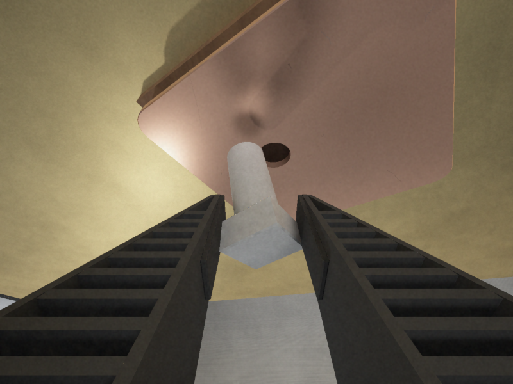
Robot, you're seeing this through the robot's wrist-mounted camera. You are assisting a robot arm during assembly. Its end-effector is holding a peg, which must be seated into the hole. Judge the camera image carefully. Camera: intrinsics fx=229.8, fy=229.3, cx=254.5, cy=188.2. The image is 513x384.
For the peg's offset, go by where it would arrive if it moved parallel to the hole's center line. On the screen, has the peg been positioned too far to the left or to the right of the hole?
It has been positioned too far to the left.

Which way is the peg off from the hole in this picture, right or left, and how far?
Left, 13.2 mm

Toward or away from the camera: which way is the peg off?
Toward the camera

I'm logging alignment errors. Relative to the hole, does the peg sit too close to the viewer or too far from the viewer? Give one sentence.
It sits too close to the viewer.

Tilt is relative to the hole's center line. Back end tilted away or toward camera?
toward

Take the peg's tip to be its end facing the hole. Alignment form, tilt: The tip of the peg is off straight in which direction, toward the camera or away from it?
The tip is off straight by 2.4° away from the camera.

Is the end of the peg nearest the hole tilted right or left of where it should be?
left

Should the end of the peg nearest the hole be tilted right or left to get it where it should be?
right

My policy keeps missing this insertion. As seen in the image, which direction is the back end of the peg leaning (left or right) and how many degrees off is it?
Right, 9.9 degrees
